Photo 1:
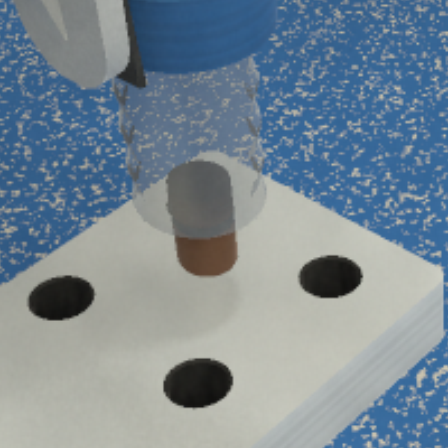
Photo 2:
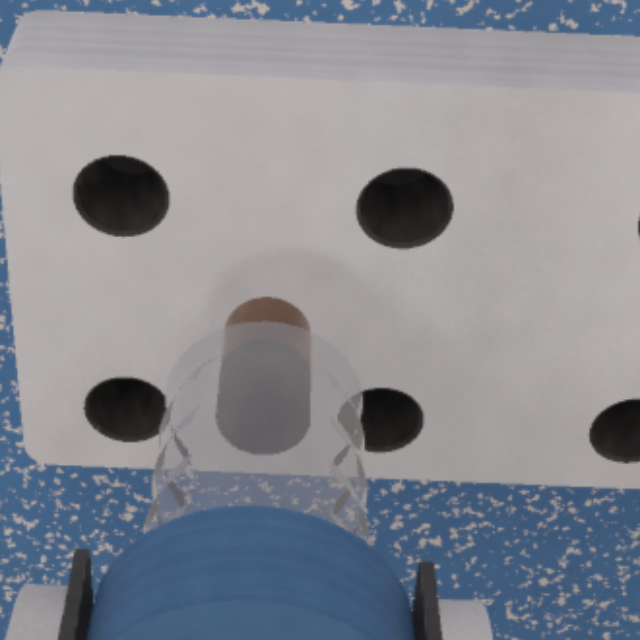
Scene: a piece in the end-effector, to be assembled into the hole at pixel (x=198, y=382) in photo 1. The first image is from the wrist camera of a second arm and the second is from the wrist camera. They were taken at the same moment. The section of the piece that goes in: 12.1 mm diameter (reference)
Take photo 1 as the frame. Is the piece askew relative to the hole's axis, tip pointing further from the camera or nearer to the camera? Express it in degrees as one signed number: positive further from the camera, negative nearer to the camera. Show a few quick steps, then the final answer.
If it were straight, the piece would be seen about 50° from end-on
It's seen about 47° from end-on
Its rear end leans 50 - 47 = 3° nearer to the camera, so its tip points further from the camera
Answer: 3
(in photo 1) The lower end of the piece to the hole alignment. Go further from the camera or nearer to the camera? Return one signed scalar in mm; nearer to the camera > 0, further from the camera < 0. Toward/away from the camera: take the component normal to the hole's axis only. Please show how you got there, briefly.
Photo 1: tip at (208,257), hole at (198,382)
Photo 2: tip at (267,331), hole at (404,209)
Let g be the gap along the axis, d the offset away from photo 1's camera, and s the offset to the right in photo 1
s ≈ 7.2 mm
In photo 1 it looks 24.5 mm out along the axis: 0.7 g + 0.71 d - 0.01 s = 24.5
In photo 2 it looks -20.9 mm across the axis (right is positive): -0.75 d - 0.67 s = -20.9
Solving: g = 13.4 mm, d = 21.4 mm
Answer: 21.4
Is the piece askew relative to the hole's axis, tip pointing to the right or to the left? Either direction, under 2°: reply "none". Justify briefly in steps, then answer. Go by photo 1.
Tip at (208,257)
50 mm back along its center line: (180,38)
If it were straight, that would be at (162,31)
The difference has a component of 16.0 px to the right
At about 5.94 px/mm, that's 16.0 / 5.94 = 2.7 mm
Its rear end leans asin(2.7 / 50) = 3° that way, so its tip points to the left
Answer: Left
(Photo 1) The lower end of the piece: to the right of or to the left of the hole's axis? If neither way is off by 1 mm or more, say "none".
Right
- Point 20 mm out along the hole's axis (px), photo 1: (180,309)
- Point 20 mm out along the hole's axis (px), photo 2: (414,293)
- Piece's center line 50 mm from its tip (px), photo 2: (254,594)
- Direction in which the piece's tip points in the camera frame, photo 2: [0.03, -0.50, 0.87]
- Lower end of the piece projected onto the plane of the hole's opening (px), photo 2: (269,276)
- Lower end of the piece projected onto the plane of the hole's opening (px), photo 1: (217,305)
